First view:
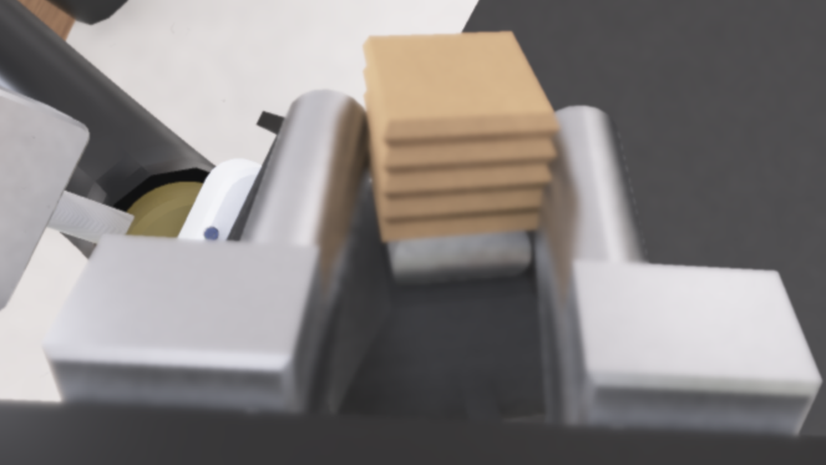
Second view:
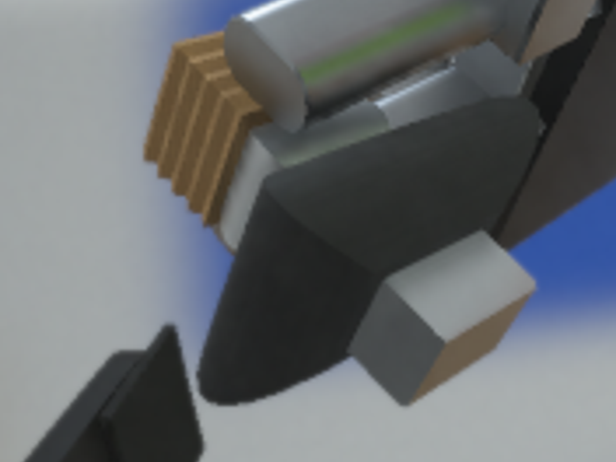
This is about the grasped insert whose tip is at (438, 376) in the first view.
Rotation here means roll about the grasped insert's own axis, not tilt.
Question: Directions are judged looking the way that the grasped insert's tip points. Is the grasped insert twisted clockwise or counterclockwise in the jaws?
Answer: counterclockwise
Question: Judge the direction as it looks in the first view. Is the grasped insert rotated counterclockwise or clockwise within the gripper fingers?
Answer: counterclockwise
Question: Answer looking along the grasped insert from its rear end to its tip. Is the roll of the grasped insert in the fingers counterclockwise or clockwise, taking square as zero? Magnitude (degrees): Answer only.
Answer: counterclockwise, 12°
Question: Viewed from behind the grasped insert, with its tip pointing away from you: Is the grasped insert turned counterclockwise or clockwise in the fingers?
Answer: counterclockwise
